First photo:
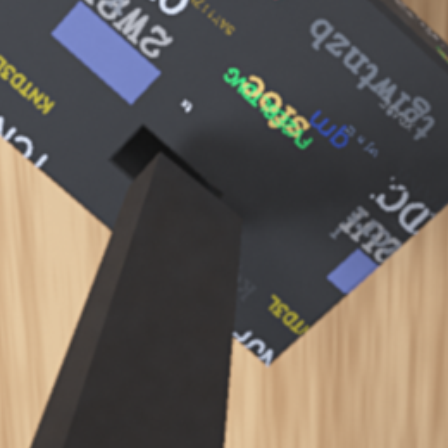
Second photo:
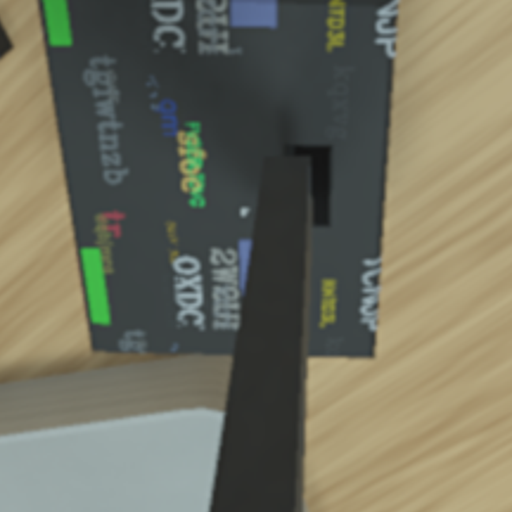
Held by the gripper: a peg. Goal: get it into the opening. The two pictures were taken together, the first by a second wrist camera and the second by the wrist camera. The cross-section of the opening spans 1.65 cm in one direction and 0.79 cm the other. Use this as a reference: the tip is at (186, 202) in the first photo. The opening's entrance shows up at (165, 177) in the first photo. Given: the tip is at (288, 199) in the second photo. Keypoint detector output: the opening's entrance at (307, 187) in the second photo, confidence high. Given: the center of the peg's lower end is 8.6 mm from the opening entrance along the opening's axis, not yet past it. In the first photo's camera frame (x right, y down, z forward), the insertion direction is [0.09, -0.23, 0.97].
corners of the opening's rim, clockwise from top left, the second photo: (284, 145), (331, 147), (329, 226), (285, 225)
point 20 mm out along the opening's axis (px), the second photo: (301, 261)
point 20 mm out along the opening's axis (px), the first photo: (145, 236)
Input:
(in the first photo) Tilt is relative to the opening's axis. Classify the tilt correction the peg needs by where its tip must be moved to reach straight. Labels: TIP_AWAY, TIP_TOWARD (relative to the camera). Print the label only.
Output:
TIP_AWAY
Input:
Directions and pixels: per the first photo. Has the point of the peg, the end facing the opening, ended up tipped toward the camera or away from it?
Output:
Toward the camera
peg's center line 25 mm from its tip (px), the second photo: (279, 302)
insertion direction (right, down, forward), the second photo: [0.00, -0.43, 0.90]
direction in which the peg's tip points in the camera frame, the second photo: [-0.02, -0.39, 0.92]
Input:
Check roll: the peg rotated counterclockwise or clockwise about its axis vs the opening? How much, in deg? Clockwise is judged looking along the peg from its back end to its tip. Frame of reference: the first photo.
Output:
1.7 deg counterclockwise
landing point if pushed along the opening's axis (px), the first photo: (192, 179)
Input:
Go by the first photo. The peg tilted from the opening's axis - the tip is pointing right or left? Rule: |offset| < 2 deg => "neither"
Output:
neither
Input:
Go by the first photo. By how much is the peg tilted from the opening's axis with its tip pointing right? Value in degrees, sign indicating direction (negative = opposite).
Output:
-1.3
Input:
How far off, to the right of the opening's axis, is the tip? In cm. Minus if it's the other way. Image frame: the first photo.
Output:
+0.4
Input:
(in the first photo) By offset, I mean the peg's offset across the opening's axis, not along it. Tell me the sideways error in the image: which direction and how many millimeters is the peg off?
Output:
Right, 4 mm
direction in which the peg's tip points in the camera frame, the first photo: [0.08, -0.27, 0.96]
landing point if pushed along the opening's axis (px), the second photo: (292, 171)
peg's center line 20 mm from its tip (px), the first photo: (169, 276)
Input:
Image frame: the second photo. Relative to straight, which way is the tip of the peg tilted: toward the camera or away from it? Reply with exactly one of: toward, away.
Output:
away
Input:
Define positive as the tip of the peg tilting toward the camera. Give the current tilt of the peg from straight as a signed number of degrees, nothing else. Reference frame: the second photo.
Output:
-2.2
